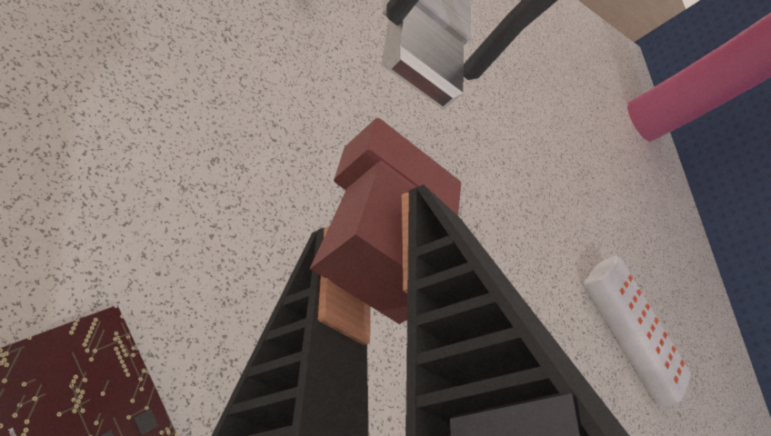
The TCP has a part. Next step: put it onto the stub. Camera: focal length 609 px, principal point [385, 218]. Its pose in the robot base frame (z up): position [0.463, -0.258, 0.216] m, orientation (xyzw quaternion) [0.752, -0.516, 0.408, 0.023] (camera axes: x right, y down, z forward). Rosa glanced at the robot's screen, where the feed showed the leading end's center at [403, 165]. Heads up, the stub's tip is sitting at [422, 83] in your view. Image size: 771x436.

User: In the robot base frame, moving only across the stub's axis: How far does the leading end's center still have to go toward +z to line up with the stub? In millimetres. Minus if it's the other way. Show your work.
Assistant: Move to the right ≈ 2.8 mm, along [0.05, -0.78, 0.62]
Move further from the camera ≈ -8.2 mm, along [-0.09, -0.62, -0.78]
z: 2.8 × 0.62 + -8.2 × -0.78 = 8.1 mm
So: +8.1
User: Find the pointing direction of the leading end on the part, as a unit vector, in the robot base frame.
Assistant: [0.99, -0.11, -0.09]
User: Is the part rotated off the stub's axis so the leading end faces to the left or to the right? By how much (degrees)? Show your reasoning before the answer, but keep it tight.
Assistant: Leading end at [403, 165]
30 mm back along its center line: [382, 264]
If it were straight, that would be at [393, 271]
The difference has a component of 10.8 px to the left
At about 5.16 px/mm, that's 10.8 / 5.16 = 2.1 mm
Its back end leans asin(2.1 / 30) = 4° that way, so its leading end points to the right
So: 4 degrees right
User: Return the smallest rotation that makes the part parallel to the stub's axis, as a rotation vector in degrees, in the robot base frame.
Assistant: [0, 0, 5]
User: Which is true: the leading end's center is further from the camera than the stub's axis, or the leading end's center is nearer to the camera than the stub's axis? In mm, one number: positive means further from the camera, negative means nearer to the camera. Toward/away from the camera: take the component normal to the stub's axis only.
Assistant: +8.2
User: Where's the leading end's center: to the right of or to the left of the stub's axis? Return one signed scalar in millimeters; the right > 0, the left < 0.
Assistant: -2.8
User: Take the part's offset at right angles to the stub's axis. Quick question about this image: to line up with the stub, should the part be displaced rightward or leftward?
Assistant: It should be displaced rightward.
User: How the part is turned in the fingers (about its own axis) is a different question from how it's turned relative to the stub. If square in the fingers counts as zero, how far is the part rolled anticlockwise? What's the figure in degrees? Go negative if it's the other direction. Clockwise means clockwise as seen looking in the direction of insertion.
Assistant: +15
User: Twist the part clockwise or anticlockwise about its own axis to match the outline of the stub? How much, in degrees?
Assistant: 1 degree anticlockwise
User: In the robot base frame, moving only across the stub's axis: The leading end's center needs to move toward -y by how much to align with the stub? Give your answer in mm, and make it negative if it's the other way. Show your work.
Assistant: Move to the right ≈ 2.8 mm, along [0.05, -0.78, 0.62]
Move further from the camera ≈ -8.2 mm, along [-0.09, -0.62, -0.78]
y: 2.8 × -0.78 + -8.2 × -0.62 = 2.9 mm
So: -2.9
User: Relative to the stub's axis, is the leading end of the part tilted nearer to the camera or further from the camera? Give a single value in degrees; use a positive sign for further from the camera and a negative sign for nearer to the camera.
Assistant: +3
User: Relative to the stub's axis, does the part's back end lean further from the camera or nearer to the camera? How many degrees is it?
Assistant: 3 degrees nearer
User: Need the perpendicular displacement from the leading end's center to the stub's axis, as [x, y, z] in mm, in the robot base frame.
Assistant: [0.8, 2.9, 8.1]
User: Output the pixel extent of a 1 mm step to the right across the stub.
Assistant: 4.2
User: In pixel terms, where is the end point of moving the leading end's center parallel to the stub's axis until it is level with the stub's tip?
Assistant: [408, 110]
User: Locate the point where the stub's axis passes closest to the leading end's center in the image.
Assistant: [418, 139]
